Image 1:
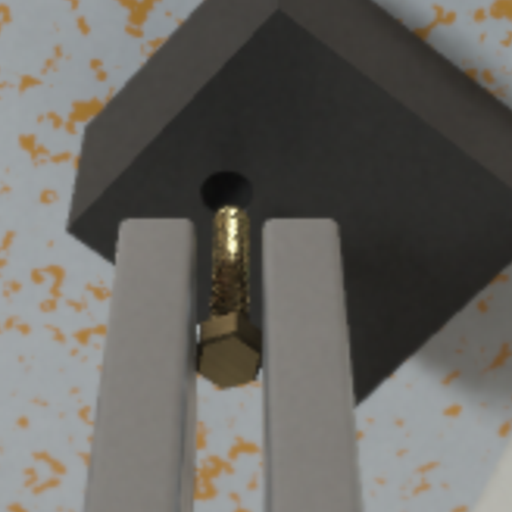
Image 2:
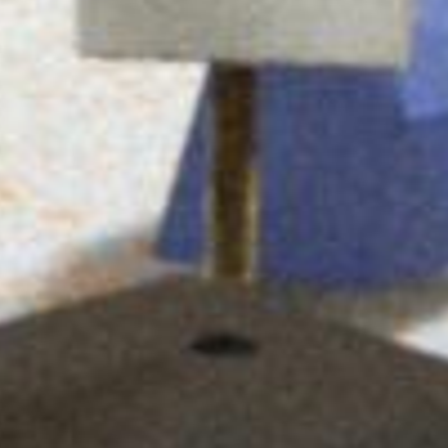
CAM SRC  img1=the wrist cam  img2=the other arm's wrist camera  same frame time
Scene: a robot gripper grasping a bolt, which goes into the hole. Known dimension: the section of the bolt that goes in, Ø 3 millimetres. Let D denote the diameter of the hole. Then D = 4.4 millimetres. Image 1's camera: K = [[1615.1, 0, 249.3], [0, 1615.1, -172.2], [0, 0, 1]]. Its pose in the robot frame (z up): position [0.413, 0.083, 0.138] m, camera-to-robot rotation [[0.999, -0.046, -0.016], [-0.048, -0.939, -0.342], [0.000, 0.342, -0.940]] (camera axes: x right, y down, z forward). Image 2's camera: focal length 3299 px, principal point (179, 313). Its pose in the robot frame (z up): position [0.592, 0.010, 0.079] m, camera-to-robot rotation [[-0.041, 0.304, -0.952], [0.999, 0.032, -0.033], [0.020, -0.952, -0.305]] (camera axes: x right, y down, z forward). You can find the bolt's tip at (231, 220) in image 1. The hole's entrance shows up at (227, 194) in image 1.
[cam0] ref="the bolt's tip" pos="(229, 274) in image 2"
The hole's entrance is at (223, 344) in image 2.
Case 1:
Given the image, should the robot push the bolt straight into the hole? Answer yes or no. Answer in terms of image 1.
Yes. It's lined up and straight, so push it straight in.
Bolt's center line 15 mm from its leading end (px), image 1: (229, 334)
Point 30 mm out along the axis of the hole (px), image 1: (221, 436)
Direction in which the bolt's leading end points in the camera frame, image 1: [0.00, -0.34, 0.94]
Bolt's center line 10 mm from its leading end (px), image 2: (233, 108)
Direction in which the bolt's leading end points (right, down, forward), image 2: [-0.02, 0.95, 0.31]
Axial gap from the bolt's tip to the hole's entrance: 4.4 mm
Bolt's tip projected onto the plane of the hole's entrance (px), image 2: (227, 346)
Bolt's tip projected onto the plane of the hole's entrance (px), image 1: (231, 191)
